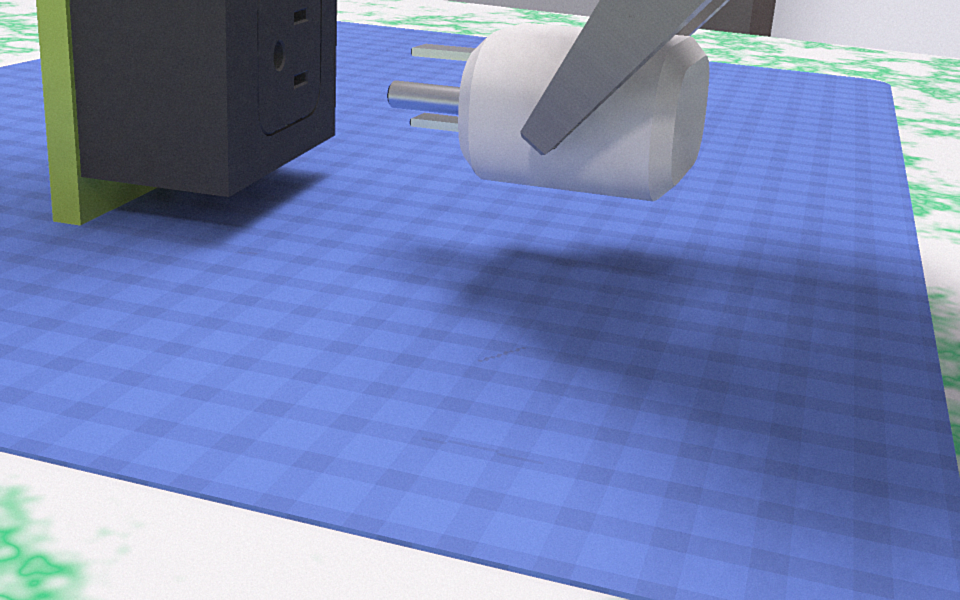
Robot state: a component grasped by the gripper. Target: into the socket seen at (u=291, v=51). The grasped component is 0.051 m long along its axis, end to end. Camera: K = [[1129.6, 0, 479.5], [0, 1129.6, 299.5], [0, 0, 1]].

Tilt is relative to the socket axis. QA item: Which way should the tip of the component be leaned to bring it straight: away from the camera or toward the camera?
The tip should be leaned 6.5° toward the camera.
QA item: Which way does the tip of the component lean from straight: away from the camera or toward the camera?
The tip leans 6.5° away from the camera.
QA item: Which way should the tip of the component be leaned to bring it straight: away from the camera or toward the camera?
The tip should be leaned 6.5° toward the camera.
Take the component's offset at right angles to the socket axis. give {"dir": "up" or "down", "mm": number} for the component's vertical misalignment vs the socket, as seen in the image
{"dir": "down", "mm": 4.6}
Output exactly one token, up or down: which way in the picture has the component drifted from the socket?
down
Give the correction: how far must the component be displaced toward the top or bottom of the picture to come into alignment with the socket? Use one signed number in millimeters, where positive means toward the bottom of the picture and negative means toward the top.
-4.6 mm
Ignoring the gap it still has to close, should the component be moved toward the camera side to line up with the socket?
No
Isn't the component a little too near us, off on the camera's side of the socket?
Yes
